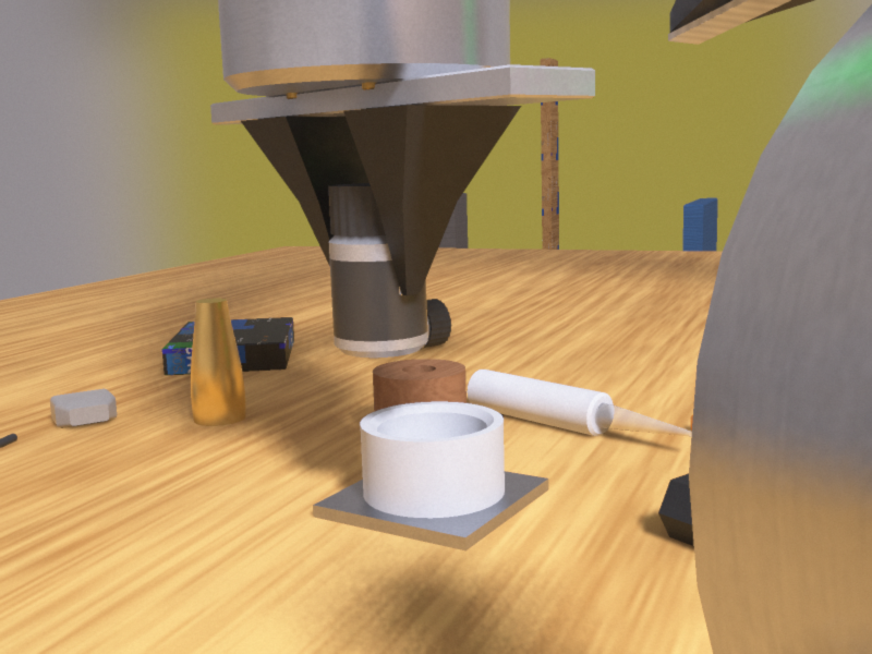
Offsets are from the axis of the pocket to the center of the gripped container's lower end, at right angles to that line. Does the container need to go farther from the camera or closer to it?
Farther from the camera, by 5.4 mm.

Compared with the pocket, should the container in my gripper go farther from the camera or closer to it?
It should go farther from the camera.

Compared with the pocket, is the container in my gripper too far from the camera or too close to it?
It's too close to the camera.

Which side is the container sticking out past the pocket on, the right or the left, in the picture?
left

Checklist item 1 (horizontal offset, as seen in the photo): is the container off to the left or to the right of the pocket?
Left

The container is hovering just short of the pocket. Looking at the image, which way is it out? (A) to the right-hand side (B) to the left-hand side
B
